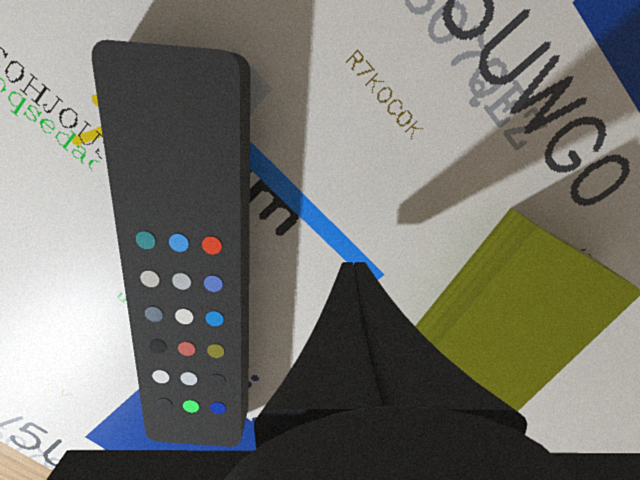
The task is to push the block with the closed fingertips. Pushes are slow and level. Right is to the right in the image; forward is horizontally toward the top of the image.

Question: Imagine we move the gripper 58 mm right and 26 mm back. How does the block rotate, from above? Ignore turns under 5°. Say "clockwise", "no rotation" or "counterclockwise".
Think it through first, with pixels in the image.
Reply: The push goes from (353, 270) to (495, 328).
In the image, it goes mostly right.
The center of mass is at (513, 313). Projected to the push's height, it's at (517, 318).
The push's line passes below the center of mass.
Pushing right, below the center of mass, turns it counterclockwise.
Answer: counterclockwise

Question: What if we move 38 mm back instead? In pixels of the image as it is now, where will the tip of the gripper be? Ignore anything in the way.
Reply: (350, 350)

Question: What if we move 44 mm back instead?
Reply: (349, 362)

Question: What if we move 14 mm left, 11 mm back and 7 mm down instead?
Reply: (316, 286)
